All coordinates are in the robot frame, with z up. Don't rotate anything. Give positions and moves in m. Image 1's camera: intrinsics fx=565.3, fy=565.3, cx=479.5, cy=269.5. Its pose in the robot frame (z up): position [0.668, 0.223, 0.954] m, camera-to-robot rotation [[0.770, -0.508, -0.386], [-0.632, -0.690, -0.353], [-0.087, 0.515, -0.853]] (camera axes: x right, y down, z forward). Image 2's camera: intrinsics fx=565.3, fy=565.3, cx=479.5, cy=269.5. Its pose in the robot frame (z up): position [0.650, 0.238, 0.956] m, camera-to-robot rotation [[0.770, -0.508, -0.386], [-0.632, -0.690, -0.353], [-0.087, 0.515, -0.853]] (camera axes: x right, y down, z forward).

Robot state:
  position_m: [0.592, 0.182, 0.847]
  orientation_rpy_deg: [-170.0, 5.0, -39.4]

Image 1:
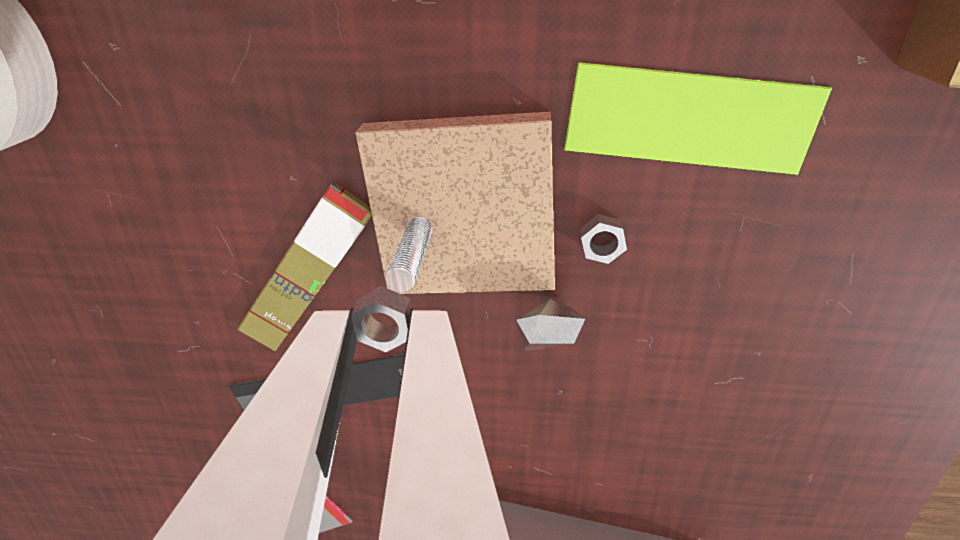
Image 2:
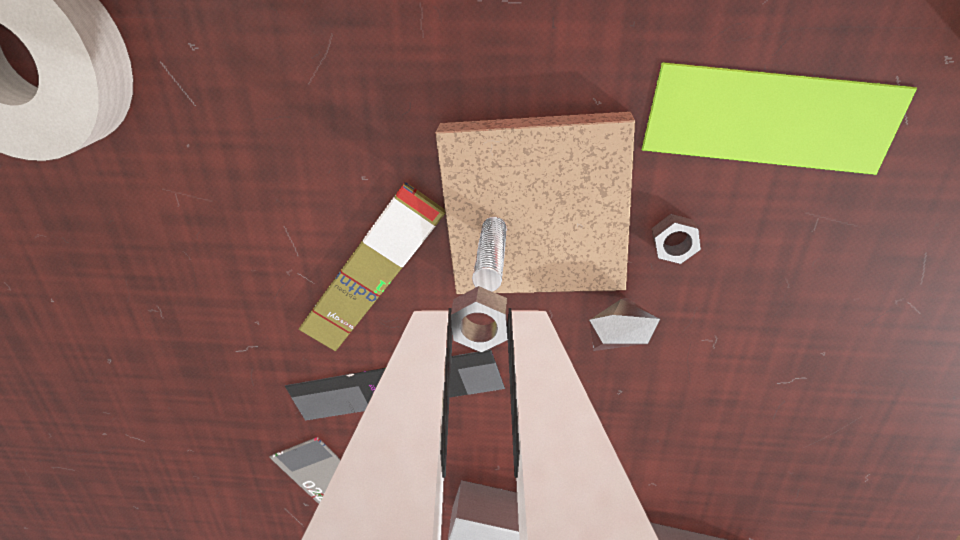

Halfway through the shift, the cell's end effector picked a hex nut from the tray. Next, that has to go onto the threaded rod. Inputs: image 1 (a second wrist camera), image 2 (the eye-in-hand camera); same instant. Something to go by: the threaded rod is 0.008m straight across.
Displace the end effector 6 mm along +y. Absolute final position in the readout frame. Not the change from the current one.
[0.592, 0.188, 0.847]

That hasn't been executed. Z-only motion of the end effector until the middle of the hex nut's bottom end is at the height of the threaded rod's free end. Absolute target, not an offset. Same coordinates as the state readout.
[0.592, 0.182, 0.833]
